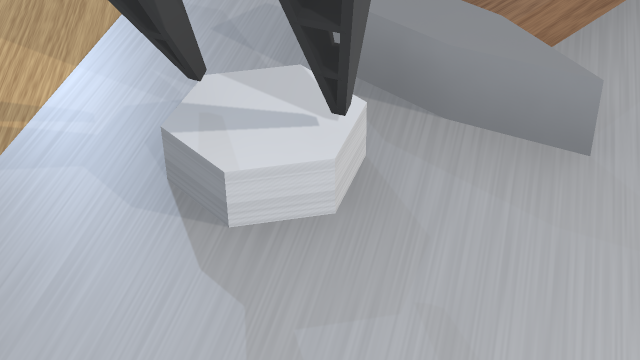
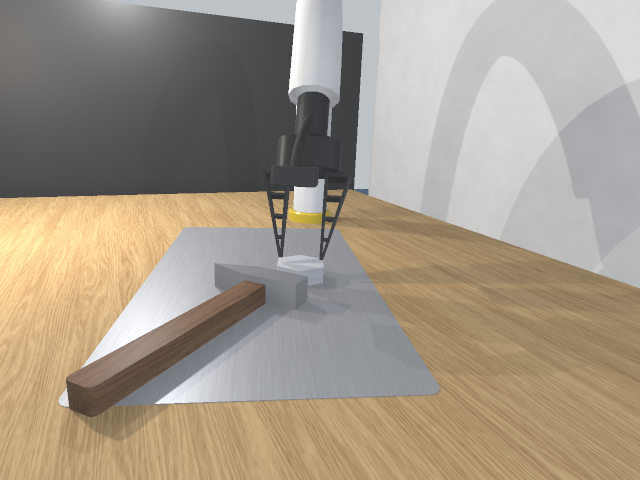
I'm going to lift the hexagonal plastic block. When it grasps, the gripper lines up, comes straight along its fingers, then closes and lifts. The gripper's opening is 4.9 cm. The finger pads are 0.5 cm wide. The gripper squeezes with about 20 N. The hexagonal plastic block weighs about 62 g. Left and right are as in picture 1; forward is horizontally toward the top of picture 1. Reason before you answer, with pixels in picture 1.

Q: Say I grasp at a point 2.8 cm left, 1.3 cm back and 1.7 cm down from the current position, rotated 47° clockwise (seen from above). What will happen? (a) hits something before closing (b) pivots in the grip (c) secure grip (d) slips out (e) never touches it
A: Open fingertips: (169, 118) and (198, 198)
Their height above the table: 1.2 cm
Way in: clear.
The fingers overlap it by 1.1 cm from their tips.
They meet a corner or a slope.
That's too steep for friction to hold.
Answer: d
